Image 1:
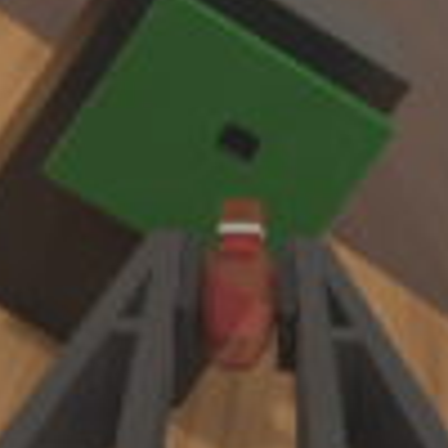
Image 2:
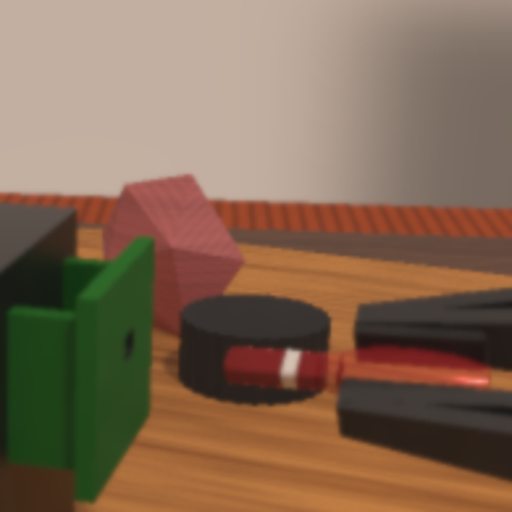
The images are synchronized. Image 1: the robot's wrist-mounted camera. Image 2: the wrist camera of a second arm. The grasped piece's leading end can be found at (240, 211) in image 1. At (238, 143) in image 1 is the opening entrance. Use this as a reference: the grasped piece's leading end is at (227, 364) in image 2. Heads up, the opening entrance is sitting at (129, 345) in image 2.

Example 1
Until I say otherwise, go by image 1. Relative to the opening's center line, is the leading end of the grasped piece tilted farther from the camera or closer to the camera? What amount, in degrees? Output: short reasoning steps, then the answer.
Leading end at (240, 211)
30 mm back along its center line: (235, 328)
If it were straight, that would be at (250, 359)
The difference has a component of 31.3 px closer to the camera
At about 9.61 px/mm, that's 31.3 / 9.61 = 3.3 mm
Its rear end leans asin(3.3 / 30) = 6° that way, so its leading end points farther from the camera
Answer: 6 deg farther
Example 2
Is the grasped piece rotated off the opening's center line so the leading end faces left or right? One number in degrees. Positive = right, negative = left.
2
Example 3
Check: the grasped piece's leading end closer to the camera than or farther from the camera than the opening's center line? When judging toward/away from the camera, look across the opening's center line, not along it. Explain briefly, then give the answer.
Image 1: leading end at (240, 211), opening at (238, 143)
Image 2: leading end at (227, 364), opening at (129, 345)
Let g be the gap along the axis, d the offset away from image 1's camera, and s the offset to the right in image 1
s ≈ -0.3 mm
In image 1 it looks 7.5 mm out along the axis: 0.42 g + 0.91 d = 7.5
In image 2 it looks 13.8 mm out along the axis: 0.98 g + 0.18 d + 0.12 s = 13.8
Solving: g = 13.8 mm, d = 1.9 mm
Answer: Farther
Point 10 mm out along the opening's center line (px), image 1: (241, 180)
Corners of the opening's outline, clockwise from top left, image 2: (133, 327), (132, 352), (124, 363), (125, 338)
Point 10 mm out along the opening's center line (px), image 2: (199, 352)
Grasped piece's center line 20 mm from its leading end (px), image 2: (372, 375)
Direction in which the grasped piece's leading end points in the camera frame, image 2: [-0.93, -0.07, 0.35]
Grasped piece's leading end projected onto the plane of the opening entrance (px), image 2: (130, 354)
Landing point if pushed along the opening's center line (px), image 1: (236, 158)
